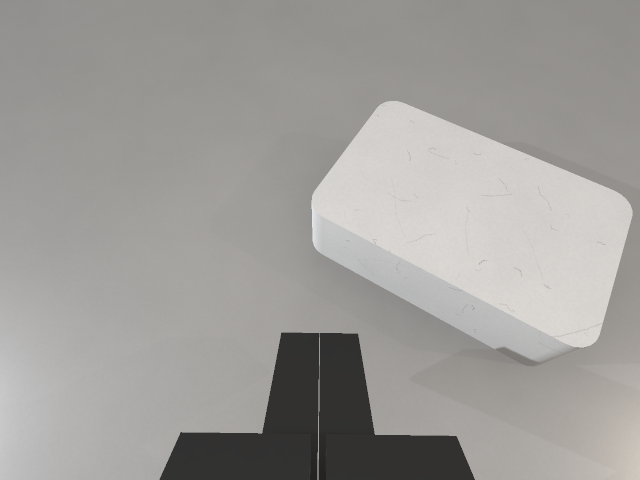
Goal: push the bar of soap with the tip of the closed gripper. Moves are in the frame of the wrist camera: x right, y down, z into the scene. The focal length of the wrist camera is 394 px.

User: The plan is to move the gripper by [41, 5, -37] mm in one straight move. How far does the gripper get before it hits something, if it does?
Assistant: All the way
